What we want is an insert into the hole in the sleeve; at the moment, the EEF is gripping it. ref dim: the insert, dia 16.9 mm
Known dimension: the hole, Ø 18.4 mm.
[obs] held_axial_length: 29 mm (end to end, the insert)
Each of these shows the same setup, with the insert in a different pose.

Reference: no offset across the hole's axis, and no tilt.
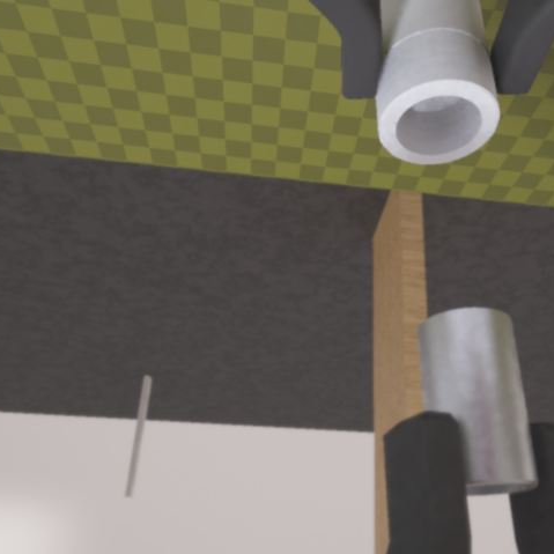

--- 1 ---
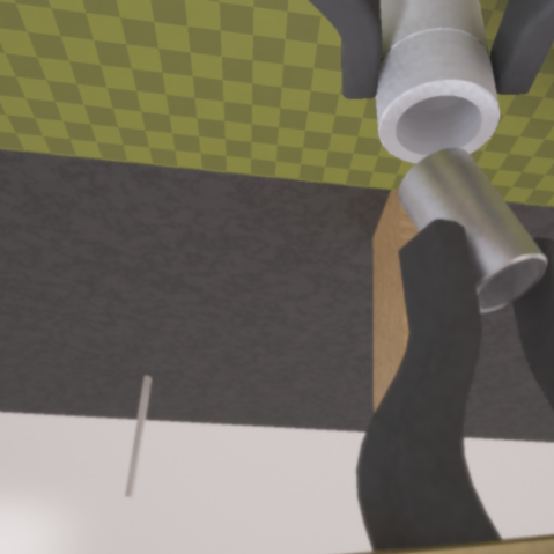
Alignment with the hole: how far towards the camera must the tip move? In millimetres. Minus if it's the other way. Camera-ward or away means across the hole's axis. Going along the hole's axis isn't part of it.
0.5
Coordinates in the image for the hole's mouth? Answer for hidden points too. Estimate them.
(438, 127)
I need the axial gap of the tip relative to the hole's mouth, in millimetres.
13.1 mm

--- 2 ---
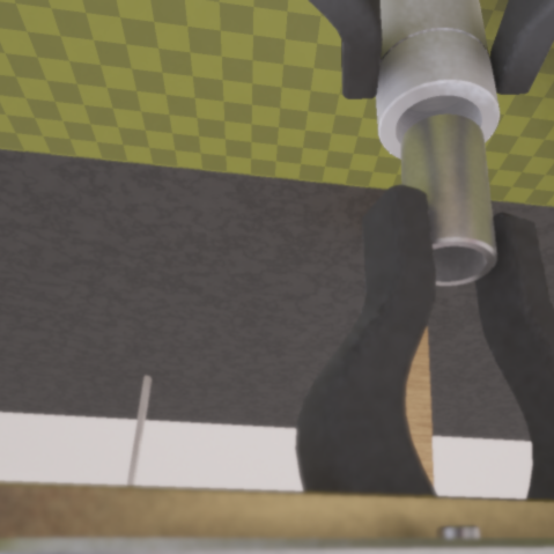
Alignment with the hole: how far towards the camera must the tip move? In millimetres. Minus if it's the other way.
-2.9
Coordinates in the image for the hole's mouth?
(438, 127)
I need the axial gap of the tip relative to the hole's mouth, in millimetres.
7.1 mm

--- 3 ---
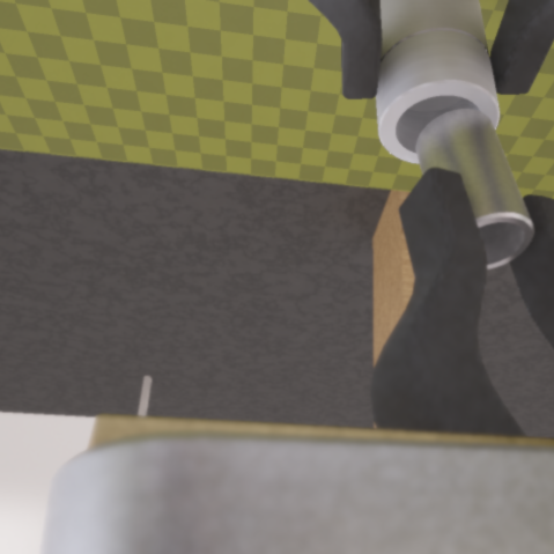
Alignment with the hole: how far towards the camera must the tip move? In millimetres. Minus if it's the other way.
2.1
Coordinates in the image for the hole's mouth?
(438, 127)
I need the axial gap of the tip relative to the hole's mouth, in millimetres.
2.9 mm

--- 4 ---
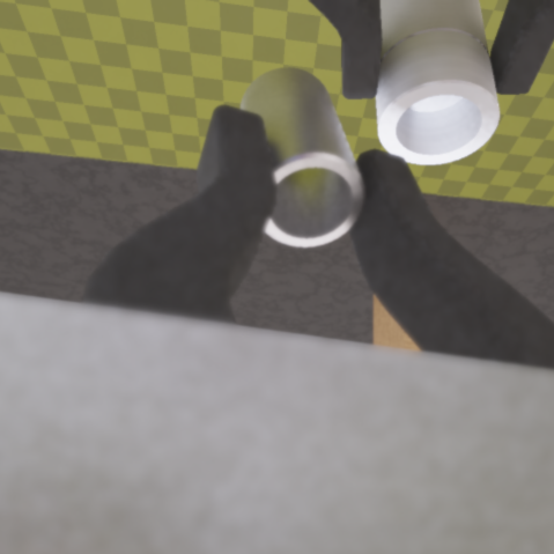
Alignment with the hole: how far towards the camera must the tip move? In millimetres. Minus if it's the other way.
-18.7
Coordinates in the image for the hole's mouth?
(438, 127)
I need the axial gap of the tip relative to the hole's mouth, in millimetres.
9.9 mm

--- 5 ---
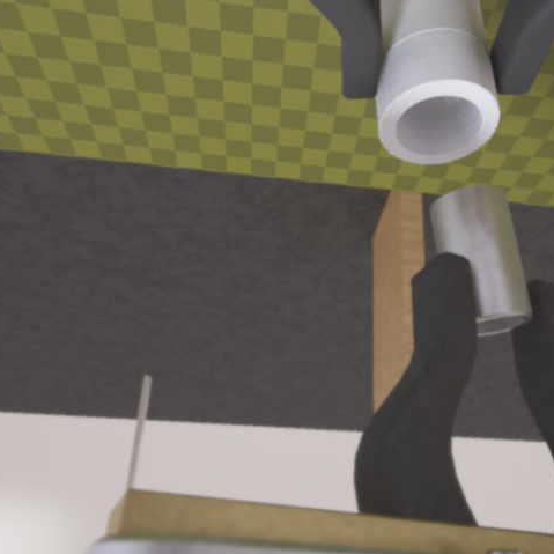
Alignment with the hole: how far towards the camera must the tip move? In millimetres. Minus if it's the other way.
13.2
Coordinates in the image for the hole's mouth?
(438, 127)
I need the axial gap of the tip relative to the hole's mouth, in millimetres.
11.7 mm

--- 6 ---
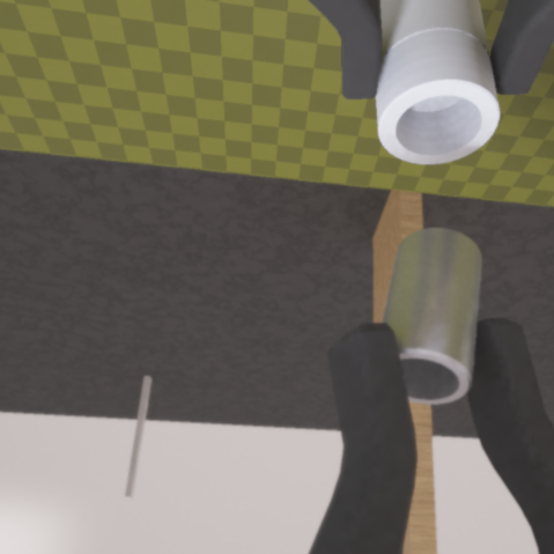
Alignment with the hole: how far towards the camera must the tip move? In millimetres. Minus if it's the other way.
3.2
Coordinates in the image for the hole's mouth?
(438, 127)
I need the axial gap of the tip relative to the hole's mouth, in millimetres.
30.0 mm

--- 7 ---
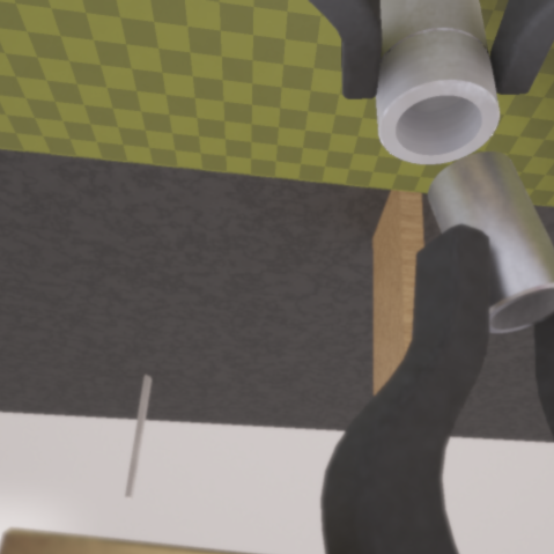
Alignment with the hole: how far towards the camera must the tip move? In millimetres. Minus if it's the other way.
-4.6
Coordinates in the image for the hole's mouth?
(438, 127)
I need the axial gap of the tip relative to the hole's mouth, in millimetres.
18.8 mm
